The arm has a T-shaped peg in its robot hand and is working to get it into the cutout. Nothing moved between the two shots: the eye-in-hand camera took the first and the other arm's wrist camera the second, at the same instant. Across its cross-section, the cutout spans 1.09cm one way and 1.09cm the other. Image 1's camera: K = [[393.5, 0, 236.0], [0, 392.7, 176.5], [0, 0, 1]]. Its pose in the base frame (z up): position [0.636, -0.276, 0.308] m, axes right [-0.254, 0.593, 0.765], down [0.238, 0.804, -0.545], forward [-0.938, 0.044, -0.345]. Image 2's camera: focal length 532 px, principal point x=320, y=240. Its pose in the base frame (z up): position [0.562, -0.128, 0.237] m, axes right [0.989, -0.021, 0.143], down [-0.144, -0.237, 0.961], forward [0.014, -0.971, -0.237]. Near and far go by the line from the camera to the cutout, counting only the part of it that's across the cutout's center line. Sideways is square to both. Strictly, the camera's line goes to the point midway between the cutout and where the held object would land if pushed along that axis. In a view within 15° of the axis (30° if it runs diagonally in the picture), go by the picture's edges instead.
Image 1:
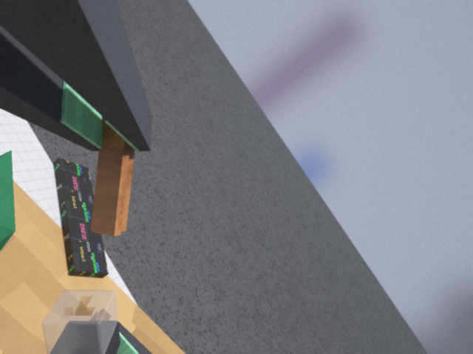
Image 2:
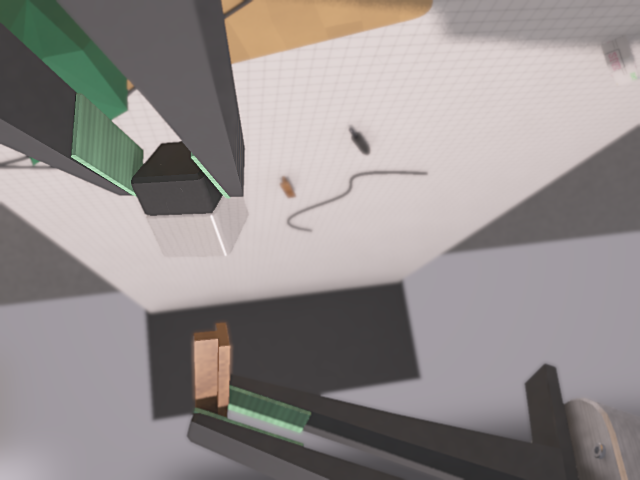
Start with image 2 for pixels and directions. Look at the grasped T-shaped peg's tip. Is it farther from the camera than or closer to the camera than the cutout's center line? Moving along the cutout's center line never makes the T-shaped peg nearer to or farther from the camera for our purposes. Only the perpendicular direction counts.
closer
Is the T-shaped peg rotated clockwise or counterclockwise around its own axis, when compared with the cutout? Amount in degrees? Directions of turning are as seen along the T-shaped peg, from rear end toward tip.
clockwise, 25 degrees
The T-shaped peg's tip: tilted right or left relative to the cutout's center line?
right
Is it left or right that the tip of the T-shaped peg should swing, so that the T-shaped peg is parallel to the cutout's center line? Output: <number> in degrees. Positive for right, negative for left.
-17
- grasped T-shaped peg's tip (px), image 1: x=112, y=232
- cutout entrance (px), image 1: x=80, y=305
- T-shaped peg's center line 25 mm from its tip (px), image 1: x=120, y=156
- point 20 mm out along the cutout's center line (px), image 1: x=73, y=253
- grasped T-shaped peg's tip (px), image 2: x=211, y=334
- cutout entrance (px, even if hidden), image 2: x=207, y=235
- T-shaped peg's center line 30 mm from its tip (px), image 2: x=210, y=404
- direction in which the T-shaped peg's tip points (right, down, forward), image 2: [0.12, -0.82, -0.55]
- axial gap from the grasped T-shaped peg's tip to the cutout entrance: 26.0 mm
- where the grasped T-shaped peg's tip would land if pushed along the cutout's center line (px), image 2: x=180, y=265
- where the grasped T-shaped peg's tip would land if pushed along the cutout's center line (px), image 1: x=119, y=299
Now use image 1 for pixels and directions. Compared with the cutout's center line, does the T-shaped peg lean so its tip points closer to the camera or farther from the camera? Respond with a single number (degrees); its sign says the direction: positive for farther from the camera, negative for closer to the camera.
-12
